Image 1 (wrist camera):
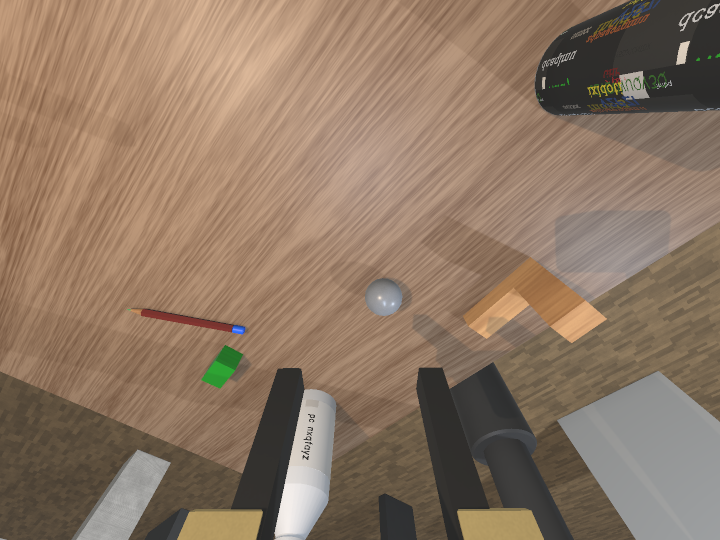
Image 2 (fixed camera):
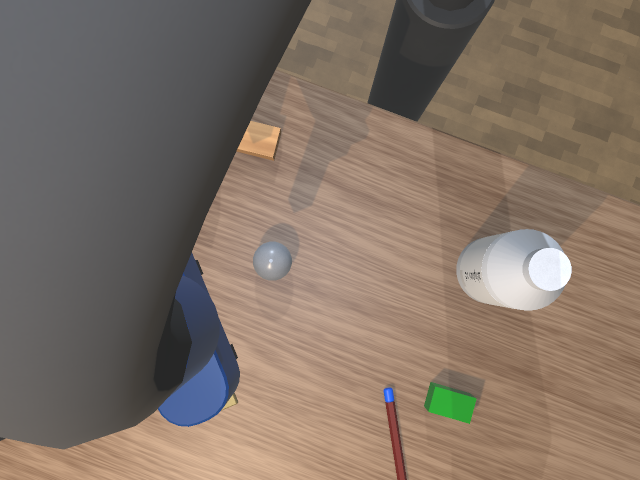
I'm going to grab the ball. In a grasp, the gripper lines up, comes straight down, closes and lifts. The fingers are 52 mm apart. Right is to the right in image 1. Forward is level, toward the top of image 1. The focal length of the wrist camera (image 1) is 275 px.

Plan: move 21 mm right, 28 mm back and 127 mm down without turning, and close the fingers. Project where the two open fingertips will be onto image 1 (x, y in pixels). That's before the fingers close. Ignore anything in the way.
(354, 284) and (411, 284)

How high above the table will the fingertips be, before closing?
24 mm

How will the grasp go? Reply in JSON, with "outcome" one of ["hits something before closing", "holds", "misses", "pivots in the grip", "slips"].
{"outcome": "slips"}

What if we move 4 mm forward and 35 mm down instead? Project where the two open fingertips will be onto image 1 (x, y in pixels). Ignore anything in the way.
(314, 320) and (406, 320)

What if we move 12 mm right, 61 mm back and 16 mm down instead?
(337, 424) and (421, 424)

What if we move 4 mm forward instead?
(302, 369) and (417, 368)

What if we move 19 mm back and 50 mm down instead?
(320, 333) and (399, 333)

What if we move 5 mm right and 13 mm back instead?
(316, 394) and (423, 393)

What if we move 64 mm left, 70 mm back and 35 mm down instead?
(230, 404) and (305, 404)

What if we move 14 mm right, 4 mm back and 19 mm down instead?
(338, 351) and (436, 350)

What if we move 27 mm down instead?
(312, 335) and (407, 335)
